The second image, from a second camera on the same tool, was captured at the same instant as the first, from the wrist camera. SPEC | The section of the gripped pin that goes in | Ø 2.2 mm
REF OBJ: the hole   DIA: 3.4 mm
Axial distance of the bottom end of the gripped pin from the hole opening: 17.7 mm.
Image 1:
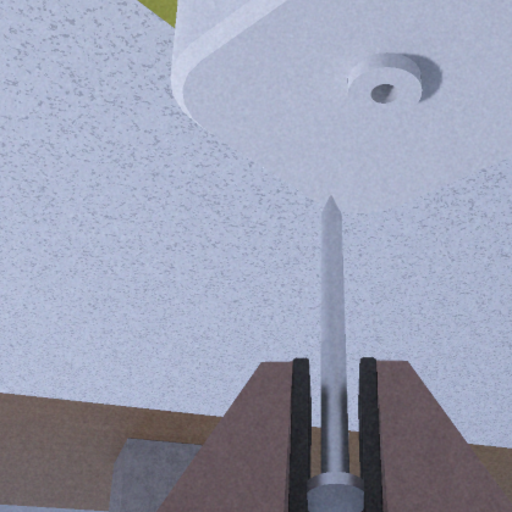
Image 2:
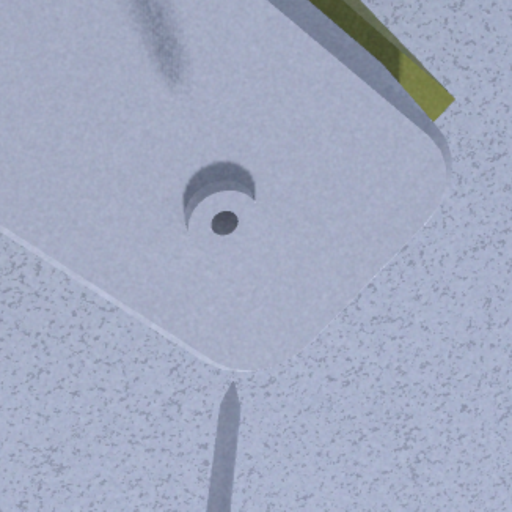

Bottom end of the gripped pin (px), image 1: (330, 196)
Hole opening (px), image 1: (384, 93)
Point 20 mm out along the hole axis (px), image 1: (390, 234)
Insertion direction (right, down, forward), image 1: [0.00, -0.91, 0.40]
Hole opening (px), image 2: (224, 223)
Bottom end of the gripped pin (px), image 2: (233, 382)
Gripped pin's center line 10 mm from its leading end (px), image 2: (223, 462)
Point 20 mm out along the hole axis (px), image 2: (270, 337)
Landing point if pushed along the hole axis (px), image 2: (198, 276)
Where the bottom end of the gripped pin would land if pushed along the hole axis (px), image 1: (330, 69)
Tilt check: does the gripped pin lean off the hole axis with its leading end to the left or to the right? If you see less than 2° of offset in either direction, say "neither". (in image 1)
neither
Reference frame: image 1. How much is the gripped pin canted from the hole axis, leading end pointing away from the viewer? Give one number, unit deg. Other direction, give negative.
+19
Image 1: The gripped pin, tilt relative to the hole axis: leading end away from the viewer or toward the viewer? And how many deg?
Away, 19°
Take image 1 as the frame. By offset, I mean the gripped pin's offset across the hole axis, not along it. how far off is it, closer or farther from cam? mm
closer, 4.5 mm
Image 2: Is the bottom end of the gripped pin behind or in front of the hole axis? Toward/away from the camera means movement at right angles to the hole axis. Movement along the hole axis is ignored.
Behind
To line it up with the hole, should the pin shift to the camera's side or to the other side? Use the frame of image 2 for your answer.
the camera's side
